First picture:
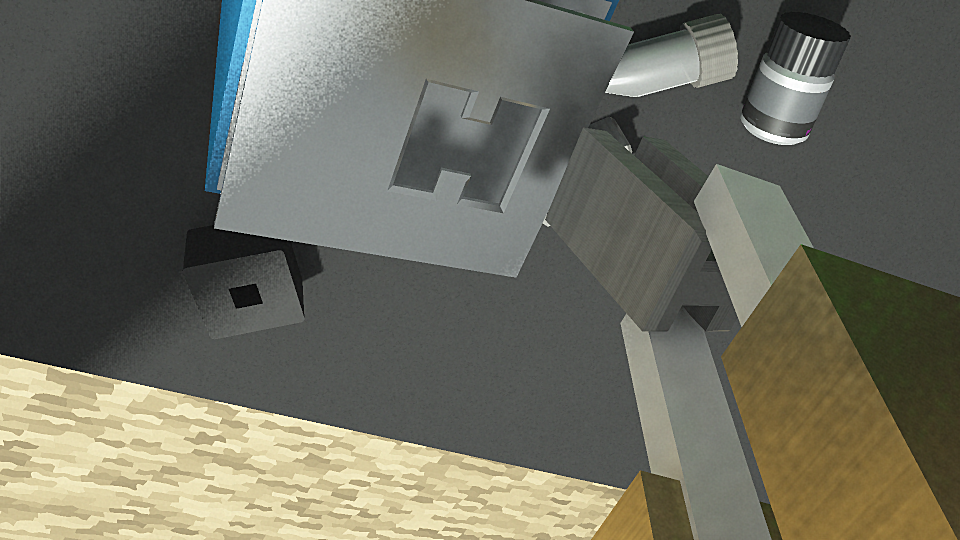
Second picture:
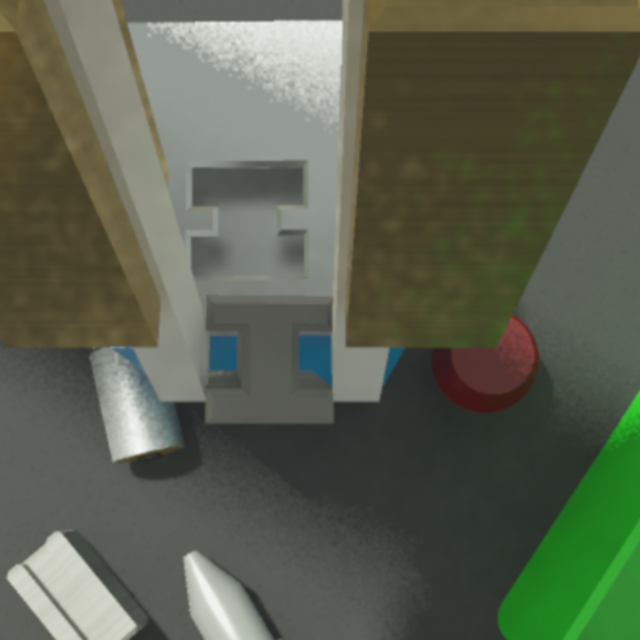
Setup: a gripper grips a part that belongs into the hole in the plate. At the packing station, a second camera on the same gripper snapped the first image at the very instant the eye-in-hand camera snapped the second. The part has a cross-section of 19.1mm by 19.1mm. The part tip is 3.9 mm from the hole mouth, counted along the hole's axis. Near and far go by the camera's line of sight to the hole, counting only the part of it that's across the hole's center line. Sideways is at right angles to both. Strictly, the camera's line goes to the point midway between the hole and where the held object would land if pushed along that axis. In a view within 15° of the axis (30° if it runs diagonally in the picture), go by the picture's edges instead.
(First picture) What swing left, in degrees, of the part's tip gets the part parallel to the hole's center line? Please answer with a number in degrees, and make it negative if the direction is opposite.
-13

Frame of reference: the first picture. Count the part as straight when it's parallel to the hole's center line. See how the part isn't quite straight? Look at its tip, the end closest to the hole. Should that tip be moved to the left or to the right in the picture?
Right

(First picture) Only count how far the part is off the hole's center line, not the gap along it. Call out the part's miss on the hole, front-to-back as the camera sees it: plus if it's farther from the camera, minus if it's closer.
+15 mm

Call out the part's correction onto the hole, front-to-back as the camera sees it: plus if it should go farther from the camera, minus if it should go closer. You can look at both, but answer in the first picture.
-15 mm

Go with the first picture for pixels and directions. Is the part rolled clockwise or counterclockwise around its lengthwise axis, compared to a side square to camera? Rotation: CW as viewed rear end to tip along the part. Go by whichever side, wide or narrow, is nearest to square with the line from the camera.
counterclockwise

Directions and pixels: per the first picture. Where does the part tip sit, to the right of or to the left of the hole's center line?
right

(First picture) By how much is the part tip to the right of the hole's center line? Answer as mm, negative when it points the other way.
+21
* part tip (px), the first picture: [601, 176]
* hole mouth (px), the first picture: [467, 150]
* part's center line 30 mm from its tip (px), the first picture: [694, 266]
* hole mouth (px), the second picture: [247, 219]
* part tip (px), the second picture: [260, 347]
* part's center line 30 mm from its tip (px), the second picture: [268, 357]
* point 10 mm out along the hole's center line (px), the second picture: [243, 204]
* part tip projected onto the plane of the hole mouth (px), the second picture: [261, 350]
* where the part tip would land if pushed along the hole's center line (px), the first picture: [595, 165]

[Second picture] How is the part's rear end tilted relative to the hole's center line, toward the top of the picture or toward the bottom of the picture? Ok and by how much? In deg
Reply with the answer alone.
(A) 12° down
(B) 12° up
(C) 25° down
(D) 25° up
A

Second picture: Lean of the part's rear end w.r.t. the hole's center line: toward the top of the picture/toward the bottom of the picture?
down
